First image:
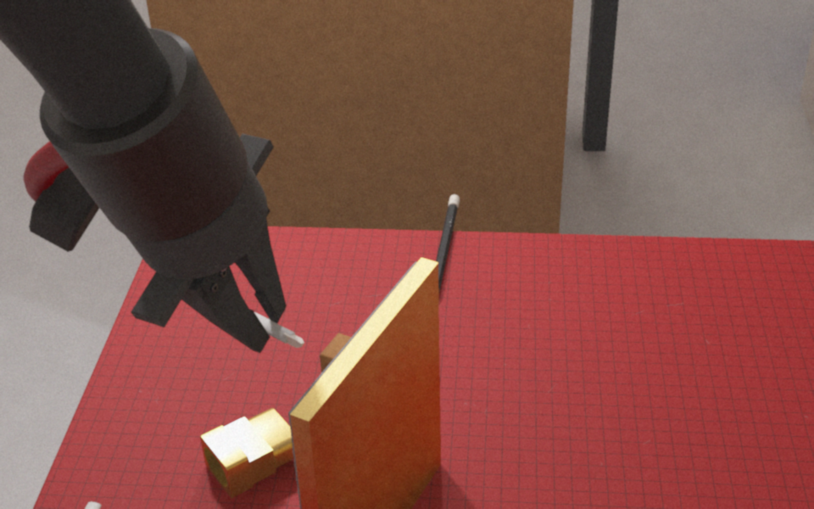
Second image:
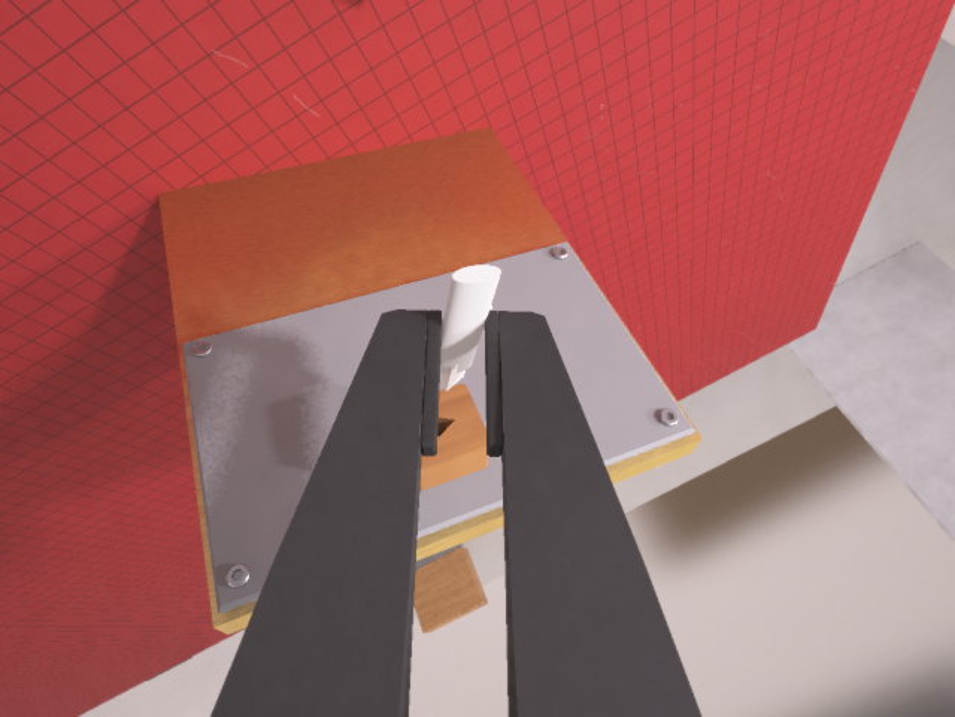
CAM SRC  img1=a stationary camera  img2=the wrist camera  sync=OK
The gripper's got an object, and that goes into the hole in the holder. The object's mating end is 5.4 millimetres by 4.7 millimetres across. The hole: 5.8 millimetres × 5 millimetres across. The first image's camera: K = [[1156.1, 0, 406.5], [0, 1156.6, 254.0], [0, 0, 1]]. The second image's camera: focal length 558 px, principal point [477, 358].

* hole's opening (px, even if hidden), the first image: [330, 357]
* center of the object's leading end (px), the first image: [302, 344]
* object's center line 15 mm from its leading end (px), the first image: [278, 332]
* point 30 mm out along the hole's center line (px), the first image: [278, 339]
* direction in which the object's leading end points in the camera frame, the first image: [0.82, 0.37, -0.44]
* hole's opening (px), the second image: [441, 424]
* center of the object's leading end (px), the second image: [447, 386]
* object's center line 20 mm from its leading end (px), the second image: [462, 328]
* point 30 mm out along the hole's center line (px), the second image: [439, 349]
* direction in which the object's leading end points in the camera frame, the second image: [-0.18, 0.55, 0.81]
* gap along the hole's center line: 16.8 mm
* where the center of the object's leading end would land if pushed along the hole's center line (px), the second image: [447, 424]
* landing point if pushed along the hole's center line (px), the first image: [331, 354]
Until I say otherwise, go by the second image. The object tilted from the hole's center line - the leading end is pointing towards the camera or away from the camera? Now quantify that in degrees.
1° away
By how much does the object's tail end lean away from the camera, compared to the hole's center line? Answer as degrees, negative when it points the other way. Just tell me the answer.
-1
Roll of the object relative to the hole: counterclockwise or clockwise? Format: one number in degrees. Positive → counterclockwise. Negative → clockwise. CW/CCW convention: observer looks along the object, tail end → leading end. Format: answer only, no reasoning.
-2
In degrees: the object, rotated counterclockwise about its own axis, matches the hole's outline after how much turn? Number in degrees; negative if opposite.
+2
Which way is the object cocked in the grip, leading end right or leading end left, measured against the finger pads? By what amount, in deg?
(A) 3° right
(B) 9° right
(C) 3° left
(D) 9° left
D
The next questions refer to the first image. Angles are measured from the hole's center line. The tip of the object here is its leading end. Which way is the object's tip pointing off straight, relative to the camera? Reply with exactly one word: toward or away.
toward
